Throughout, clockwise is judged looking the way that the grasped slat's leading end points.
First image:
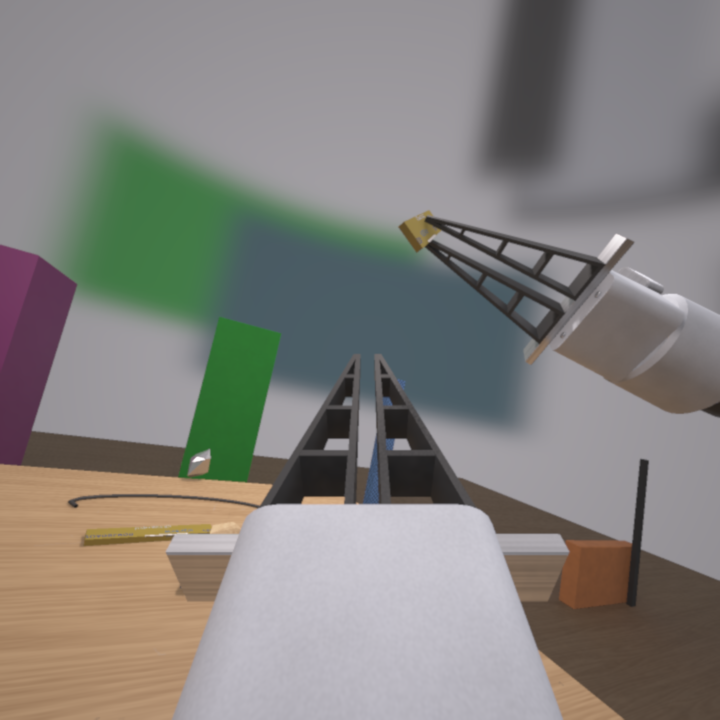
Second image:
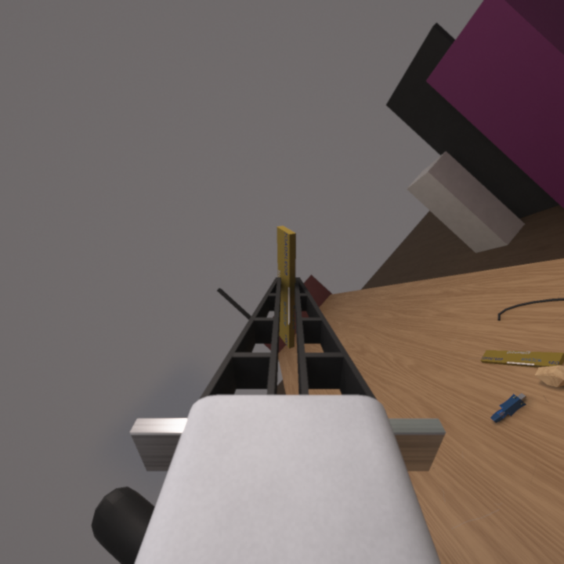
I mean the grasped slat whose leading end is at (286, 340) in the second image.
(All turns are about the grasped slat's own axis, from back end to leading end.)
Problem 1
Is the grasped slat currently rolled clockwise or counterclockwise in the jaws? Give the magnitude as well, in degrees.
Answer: Counterclockwise, 26 degrees
